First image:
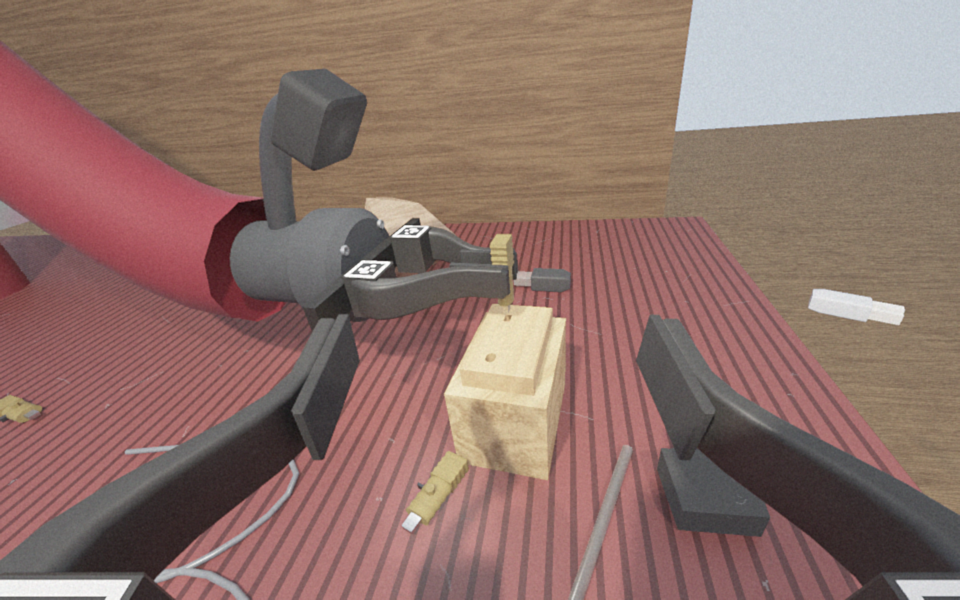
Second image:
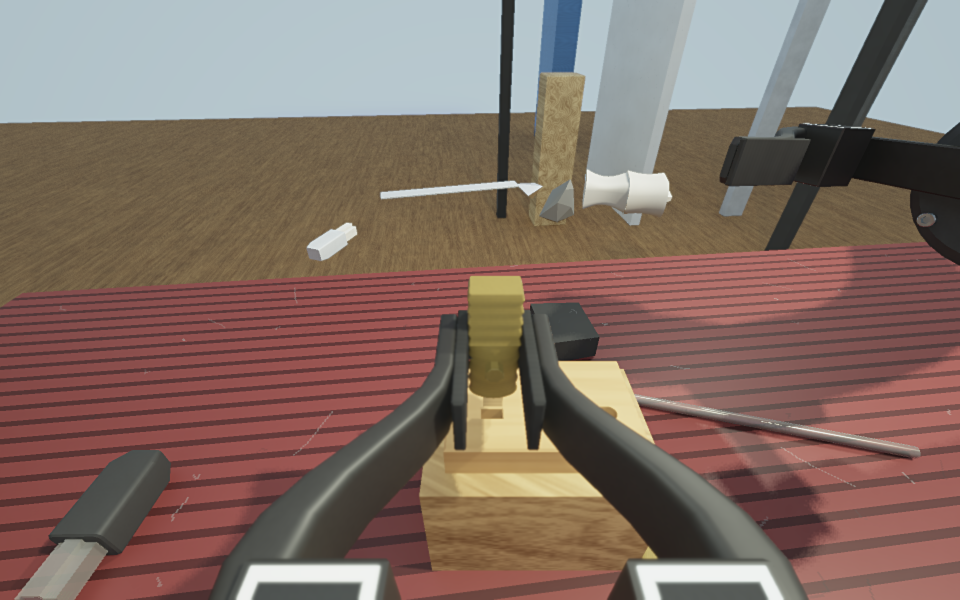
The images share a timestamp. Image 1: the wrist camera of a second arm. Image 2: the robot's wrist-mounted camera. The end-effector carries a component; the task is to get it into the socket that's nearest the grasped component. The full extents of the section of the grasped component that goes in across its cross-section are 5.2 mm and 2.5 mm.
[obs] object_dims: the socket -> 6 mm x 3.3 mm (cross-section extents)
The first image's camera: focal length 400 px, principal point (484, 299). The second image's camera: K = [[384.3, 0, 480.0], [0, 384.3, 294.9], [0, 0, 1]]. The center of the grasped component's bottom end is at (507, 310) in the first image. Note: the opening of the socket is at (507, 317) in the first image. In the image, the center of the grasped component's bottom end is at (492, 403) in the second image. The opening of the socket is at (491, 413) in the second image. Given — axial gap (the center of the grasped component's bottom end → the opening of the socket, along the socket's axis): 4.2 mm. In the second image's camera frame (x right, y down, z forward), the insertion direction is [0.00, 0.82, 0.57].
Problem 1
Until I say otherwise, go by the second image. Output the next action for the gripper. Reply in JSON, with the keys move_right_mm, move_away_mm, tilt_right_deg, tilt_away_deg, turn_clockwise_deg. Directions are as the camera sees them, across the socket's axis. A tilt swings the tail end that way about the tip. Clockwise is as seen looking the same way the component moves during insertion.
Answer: {"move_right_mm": -0.2, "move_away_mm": 0.0, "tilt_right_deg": 0, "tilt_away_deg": 0, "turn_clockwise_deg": 0}
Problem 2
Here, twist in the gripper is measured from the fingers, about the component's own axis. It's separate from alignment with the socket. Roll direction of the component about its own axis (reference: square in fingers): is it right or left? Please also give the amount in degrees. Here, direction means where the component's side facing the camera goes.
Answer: 0.0°
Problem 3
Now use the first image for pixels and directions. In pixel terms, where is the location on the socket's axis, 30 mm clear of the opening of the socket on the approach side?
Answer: (503, 264)
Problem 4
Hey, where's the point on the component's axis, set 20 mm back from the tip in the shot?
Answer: (504, 275)
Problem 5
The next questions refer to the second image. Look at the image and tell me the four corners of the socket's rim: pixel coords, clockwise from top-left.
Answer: (480, 408), (502, 408), (502, 418), (480, 418)
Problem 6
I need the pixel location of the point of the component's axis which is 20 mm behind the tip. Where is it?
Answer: (494, 348)
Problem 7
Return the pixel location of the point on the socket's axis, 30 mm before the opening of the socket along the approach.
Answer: (493, 330)
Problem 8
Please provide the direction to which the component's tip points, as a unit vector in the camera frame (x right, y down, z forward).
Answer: [0.00, 0.82, 0.58]
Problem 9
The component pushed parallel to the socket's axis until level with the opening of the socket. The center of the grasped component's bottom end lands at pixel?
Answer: (492, 413)
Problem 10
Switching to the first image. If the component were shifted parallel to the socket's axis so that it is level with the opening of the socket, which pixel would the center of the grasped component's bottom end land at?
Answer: (507, 317)
